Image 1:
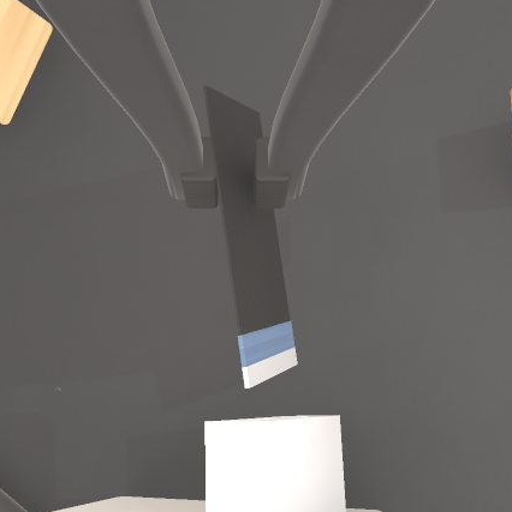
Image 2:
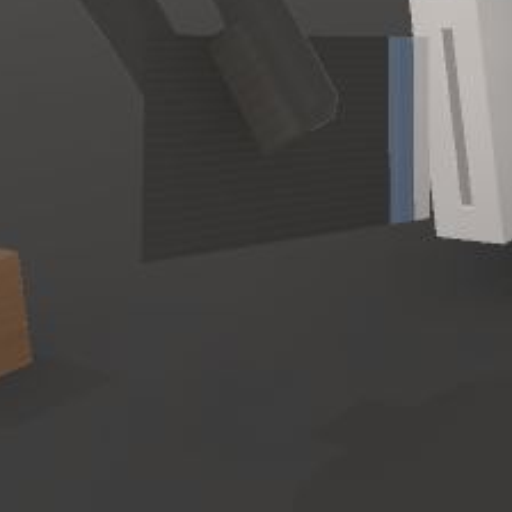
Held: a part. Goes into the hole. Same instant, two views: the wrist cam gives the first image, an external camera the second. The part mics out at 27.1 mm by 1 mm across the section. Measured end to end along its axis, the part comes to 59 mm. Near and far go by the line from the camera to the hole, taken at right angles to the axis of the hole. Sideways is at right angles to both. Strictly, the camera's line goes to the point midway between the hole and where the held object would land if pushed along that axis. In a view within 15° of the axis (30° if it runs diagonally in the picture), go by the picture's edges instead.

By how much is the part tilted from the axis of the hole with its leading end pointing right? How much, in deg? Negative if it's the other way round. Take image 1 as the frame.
+6
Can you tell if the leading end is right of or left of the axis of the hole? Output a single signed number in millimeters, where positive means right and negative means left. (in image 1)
-0.9
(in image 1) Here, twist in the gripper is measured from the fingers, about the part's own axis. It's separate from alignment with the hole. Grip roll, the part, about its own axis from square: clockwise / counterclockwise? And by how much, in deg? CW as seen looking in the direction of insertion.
clockwise, 25 deg
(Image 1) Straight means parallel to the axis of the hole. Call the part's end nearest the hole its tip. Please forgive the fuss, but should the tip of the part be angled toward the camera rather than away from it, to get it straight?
Yes
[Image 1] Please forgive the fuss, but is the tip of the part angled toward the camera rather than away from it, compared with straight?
No
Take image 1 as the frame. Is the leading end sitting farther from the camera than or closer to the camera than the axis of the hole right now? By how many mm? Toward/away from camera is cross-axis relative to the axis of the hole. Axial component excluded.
closer, 0.5 mm
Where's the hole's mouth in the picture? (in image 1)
[279, 418]
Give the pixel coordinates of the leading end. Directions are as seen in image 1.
[273, 375]
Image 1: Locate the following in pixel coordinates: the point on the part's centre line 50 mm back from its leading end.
[239, 142]
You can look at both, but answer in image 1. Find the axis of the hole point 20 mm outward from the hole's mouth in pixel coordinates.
[275, 320]
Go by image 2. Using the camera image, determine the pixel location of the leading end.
[426, 126]
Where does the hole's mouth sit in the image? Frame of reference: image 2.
[455, 118]
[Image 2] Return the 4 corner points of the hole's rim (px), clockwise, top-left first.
[440, 29], [450, 29], [471, 206], [460, 205]
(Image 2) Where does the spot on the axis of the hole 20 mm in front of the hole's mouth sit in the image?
[378, 151]
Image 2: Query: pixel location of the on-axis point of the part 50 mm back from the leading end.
[198, 143]
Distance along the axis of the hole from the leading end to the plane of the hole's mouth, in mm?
8.6 mm
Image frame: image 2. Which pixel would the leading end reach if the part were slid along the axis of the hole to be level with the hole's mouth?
[458, 113]
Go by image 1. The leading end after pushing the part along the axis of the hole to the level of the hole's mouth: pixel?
[275, 418]
